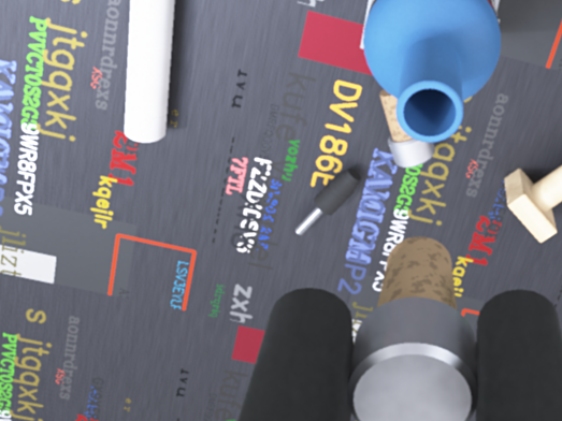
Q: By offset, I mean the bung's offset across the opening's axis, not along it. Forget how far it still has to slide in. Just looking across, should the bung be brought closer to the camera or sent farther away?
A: farther away

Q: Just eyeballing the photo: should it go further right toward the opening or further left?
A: It should go further right.

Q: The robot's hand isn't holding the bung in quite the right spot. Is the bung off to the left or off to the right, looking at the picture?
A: It's off to the left.
